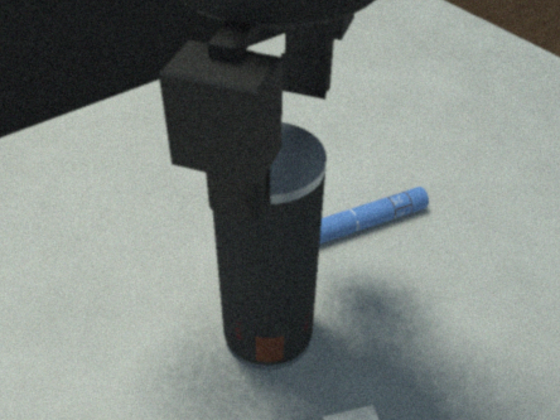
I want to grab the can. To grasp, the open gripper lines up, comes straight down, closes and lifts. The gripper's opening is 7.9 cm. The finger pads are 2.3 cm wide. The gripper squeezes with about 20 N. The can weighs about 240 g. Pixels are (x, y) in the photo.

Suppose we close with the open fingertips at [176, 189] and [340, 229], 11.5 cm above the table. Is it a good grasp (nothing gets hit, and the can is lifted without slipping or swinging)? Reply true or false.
true
